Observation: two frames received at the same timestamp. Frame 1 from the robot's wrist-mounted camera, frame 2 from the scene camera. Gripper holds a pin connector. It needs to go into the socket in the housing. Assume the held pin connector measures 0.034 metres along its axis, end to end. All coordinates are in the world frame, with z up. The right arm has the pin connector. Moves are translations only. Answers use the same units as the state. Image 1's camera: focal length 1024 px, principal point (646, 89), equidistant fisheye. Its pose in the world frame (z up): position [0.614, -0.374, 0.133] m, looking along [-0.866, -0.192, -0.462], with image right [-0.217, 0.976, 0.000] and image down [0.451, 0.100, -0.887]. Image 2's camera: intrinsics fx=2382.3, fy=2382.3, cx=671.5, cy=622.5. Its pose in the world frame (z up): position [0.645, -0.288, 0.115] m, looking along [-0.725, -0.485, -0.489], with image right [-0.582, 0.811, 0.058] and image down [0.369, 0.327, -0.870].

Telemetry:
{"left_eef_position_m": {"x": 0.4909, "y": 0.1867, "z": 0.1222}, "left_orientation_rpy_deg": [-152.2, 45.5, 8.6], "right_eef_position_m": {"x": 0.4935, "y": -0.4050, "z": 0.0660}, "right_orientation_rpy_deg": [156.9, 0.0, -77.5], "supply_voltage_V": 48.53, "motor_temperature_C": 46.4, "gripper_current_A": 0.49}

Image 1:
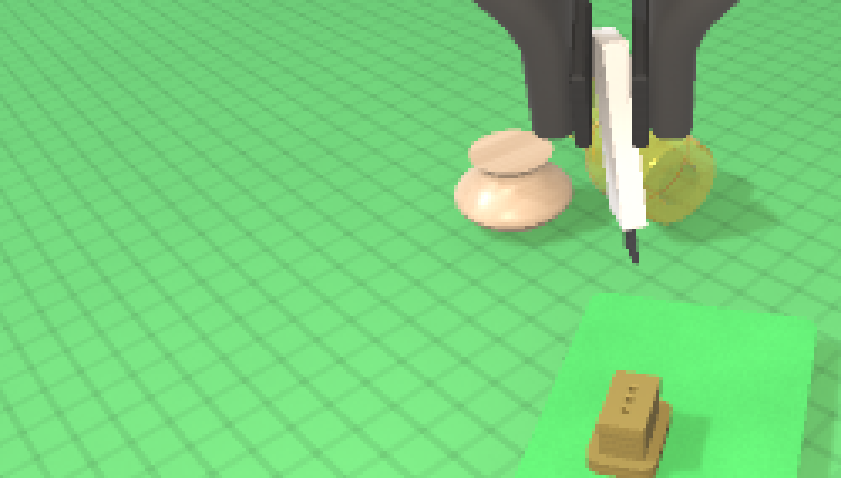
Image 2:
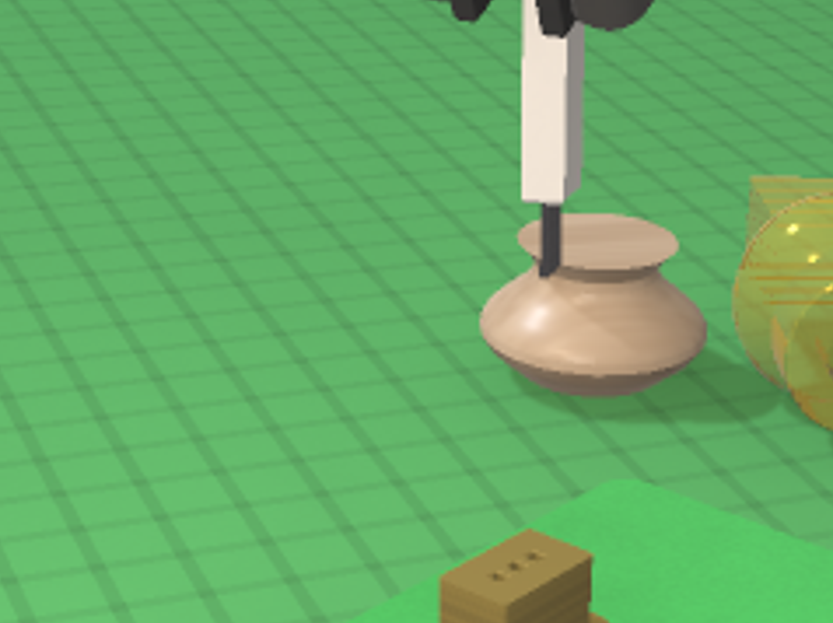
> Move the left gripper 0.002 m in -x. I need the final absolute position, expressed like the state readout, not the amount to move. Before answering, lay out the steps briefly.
Now at {"x": 0.4909, "y": 0.1867, "z": 0.1222}
Move by {"x": -0.0020, "y": 0.0000, "z": 0.0000}
x: 0.4909 - 0.0020 = 0.4889
y: 0.1867 + 0.0000 = 0.1867
z: 0.1222 + 0.0000 = 0.1222
Answer: {"x": 0.4889, "y": 0.1867, "z": 0.1222}

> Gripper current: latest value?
0.49 A
